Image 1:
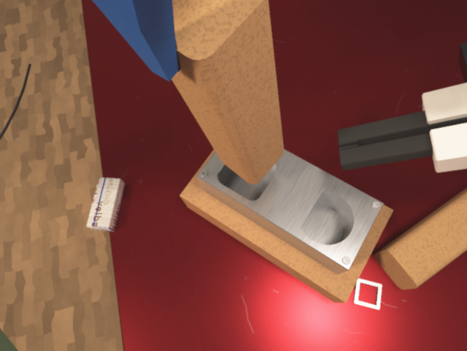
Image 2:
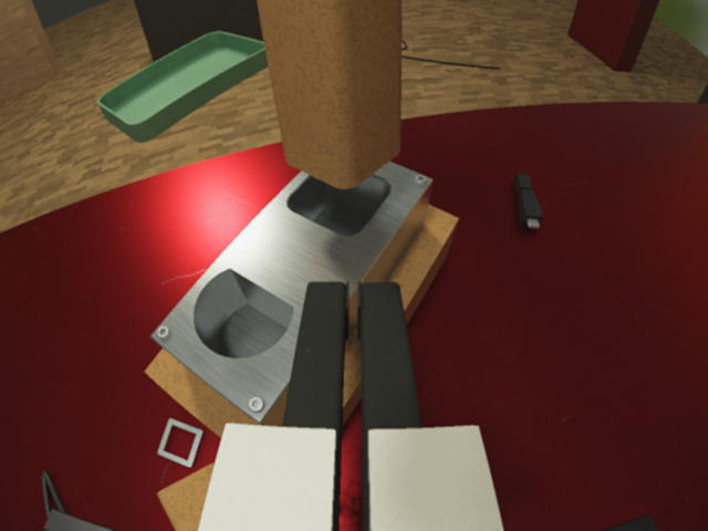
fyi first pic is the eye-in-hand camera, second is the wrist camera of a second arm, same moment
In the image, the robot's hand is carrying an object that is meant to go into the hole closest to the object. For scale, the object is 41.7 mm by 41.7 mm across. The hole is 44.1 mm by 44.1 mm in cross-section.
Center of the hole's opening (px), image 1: (247, 171)
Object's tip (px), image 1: (251, 153)
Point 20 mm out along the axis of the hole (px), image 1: (246, 162)
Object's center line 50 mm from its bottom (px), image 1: (241, 125)
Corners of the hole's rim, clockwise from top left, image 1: (240, 142), (280, 164), (255, 203), (214, 178)
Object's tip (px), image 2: (343, 153)
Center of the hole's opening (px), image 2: (339, 194)
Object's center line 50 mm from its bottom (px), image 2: (334, 50)
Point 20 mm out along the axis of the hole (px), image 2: (338, 166)
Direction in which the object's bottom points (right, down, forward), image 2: [0.05, 0.64, 0.76]
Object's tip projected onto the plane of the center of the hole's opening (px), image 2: (344, 199)
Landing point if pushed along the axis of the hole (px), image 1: (252, 168)
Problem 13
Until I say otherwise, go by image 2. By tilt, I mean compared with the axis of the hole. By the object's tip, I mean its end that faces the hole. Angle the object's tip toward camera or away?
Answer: away
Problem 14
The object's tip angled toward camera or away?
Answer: toward
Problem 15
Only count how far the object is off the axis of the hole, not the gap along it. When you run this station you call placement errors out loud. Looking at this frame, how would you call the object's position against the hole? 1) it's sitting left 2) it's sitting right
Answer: 2
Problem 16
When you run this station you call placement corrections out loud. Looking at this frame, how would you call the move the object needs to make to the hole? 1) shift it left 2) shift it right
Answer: 1
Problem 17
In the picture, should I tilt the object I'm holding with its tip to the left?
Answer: Yes
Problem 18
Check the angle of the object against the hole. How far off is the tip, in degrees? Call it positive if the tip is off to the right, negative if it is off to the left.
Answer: +2°
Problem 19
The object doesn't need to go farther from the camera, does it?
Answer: Yes, it does.
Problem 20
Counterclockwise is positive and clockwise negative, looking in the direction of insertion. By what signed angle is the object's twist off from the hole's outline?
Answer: -8°
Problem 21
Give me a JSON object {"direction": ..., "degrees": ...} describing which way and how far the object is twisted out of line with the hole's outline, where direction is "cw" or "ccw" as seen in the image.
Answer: {"direction": "cw", "degrees": 8}
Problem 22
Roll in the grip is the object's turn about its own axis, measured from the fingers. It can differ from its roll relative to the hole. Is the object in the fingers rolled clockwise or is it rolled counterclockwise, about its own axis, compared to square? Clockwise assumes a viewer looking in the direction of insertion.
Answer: Clockwise
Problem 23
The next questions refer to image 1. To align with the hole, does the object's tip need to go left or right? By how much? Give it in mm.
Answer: Left, 4.3 mm
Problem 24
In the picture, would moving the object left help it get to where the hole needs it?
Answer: Yes
